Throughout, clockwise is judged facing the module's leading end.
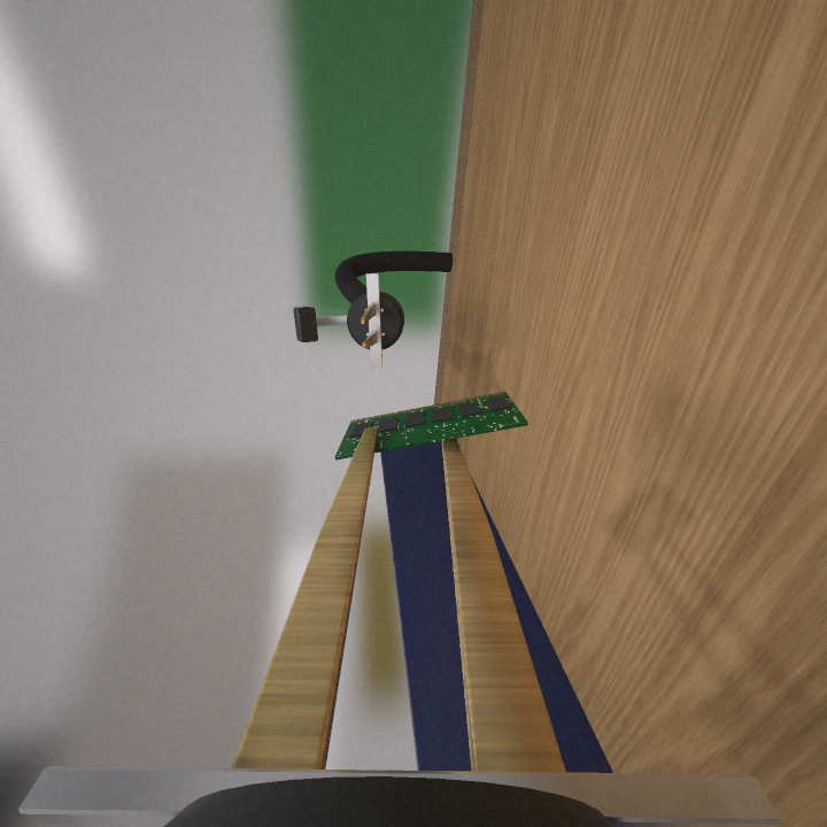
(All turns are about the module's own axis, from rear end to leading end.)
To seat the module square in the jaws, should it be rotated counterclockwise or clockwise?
Counterclockwise
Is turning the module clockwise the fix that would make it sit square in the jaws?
No
